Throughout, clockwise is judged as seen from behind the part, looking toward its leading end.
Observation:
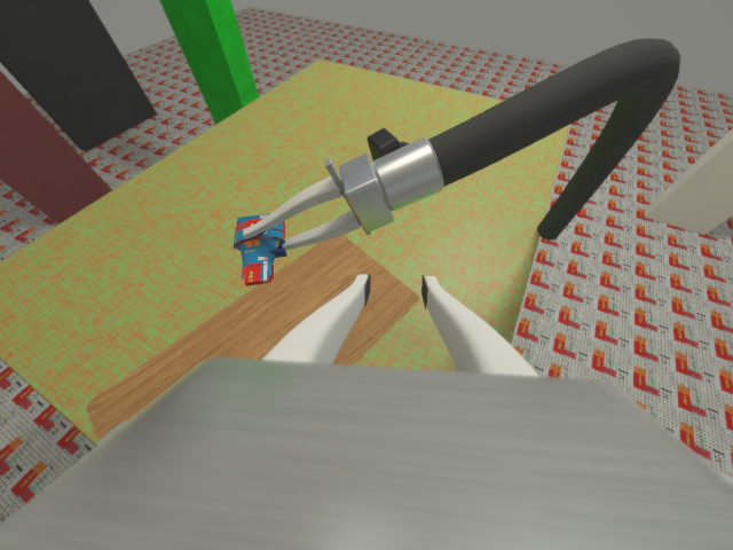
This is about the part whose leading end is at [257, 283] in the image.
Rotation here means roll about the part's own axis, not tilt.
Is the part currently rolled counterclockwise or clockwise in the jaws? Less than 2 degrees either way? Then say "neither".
Counterclockwise
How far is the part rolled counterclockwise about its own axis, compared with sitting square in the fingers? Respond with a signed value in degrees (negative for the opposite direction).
20.9
